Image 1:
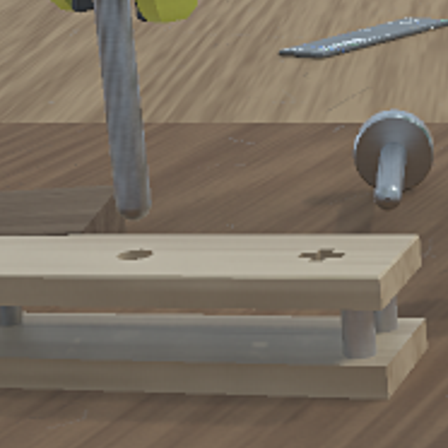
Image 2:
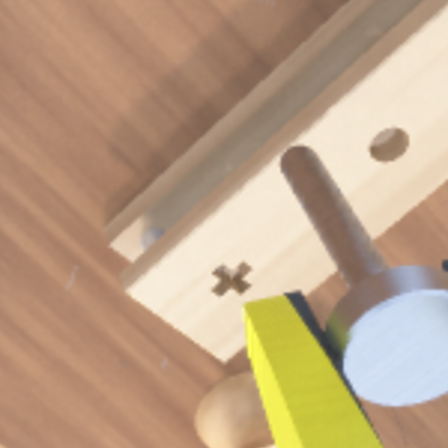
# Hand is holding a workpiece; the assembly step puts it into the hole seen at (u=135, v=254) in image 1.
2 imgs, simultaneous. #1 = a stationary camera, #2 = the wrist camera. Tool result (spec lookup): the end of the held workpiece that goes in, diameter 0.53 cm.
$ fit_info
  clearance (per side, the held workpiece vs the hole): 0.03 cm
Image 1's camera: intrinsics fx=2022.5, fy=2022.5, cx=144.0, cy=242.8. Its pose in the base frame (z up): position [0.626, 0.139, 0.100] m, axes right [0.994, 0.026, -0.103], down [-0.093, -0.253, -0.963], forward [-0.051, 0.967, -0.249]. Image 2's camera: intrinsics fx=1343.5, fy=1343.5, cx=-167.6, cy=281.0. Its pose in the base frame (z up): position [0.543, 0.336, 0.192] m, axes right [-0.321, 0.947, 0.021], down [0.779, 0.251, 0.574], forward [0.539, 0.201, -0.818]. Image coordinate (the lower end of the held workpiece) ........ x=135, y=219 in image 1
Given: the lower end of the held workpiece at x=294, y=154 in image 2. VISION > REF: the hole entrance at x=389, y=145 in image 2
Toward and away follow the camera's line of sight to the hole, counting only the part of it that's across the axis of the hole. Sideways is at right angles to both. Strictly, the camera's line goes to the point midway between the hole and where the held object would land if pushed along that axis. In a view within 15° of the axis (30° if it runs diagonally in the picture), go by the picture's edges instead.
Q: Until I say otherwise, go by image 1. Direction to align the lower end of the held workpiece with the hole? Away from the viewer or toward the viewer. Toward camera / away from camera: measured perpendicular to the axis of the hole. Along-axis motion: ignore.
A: Away
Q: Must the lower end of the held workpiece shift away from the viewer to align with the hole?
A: Yes
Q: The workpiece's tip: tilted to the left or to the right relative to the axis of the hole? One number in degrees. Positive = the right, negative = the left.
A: 0
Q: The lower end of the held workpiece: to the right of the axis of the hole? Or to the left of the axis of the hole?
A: Right
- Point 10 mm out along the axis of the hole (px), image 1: x=128, y=193
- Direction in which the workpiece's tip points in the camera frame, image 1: [0.10, 0.96, 0.25]
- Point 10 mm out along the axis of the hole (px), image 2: x=414, y=179
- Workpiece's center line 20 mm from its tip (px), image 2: x=341, y=232
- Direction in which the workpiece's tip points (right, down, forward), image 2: [-0.02, -0.57, 0.82]
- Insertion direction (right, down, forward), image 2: [-0.02, -0.57, 0.82]
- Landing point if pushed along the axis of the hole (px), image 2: x=272, y=119
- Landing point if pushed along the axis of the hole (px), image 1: x=142, y=286
